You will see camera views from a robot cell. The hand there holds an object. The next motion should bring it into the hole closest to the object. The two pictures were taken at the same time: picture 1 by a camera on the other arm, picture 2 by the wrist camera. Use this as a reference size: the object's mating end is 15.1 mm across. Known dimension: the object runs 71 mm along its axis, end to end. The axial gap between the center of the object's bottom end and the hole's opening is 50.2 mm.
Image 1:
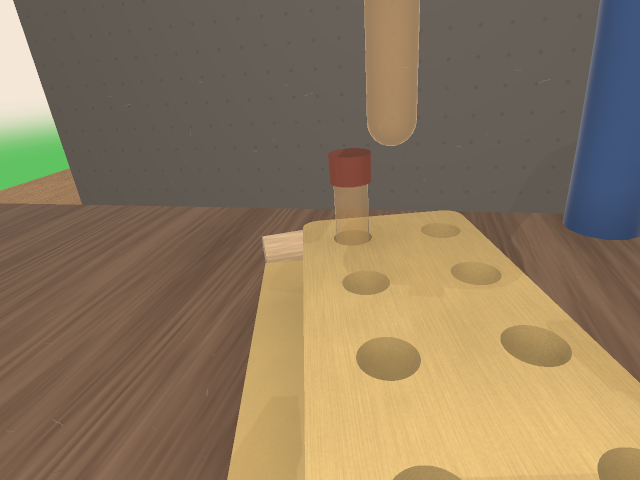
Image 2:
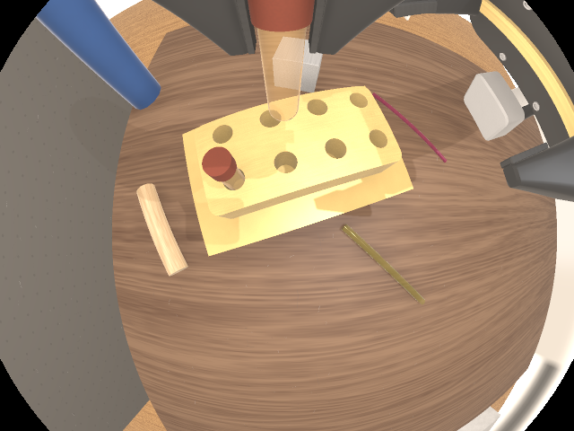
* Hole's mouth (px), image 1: x=365, y=282
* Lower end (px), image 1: x=391, y=145
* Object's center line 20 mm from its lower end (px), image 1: x=391, y=76
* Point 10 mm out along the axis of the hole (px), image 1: x=365, y=258
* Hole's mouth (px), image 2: x=285, y=162
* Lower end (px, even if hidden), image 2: x=283, y=114
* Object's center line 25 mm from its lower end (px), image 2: x=283, y=83
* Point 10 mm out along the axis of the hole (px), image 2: x=285, y=157
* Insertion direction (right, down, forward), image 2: [0.00, 0.08, 1.00]
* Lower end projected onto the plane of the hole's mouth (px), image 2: x=284, y=150
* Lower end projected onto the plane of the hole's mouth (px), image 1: x=391, y=282
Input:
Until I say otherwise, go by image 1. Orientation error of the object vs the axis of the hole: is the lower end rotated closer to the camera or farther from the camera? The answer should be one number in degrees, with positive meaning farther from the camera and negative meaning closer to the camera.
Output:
0
